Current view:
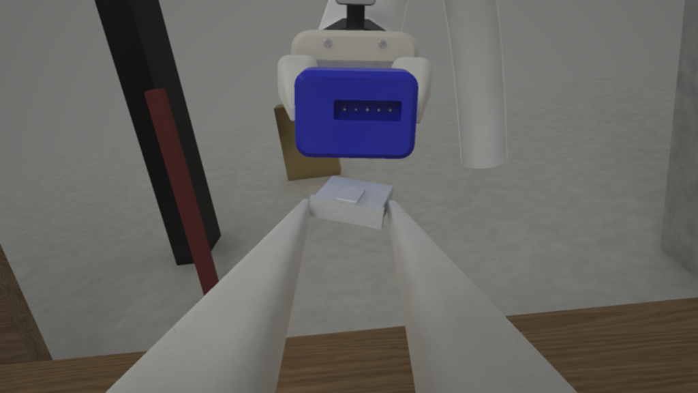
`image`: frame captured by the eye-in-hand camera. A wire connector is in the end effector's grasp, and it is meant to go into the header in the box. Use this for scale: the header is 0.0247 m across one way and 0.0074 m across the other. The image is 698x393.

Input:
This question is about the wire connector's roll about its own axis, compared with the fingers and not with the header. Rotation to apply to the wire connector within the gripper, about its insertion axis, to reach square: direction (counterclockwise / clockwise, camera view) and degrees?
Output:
counterclockwise, 3.6°
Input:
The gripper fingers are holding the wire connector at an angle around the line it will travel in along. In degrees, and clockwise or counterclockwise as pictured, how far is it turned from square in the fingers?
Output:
3.6 degrees, clockwise
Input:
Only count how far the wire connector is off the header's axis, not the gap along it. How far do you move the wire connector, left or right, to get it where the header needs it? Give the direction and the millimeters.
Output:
2.0 mm right
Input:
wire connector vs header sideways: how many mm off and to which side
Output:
2.0 mm, left
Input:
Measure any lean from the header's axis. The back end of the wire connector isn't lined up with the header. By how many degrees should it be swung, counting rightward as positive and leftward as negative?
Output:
+14.4°
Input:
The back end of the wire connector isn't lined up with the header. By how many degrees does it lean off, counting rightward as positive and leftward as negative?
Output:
-14.4°
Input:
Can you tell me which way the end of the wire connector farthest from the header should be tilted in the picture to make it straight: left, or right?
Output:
Right
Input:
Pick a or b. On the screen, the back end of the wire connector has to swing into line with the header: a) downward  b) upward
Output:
b
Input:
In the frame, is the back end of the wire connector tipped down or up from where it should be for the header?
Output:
down
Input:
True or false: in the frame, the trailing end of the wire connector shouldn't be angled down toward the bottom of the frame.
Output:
True
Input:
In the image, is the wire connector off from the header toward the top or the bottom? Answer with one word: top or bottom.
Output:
bottom
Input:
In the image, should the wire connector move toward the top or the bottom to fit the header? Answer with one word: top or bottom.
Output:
top
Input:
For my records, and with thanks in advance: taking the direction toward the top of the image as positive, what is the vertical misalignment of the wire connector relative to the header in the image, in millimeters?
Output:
-28.9 mm
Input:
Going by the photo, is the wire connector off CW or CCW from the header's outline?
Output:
It's off 4.0° CW.
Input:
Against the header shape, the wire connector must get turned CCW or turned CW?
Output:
CCW
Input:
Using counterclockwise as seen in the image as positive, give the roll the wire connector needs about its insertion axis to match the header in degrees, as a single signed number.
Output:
4.0
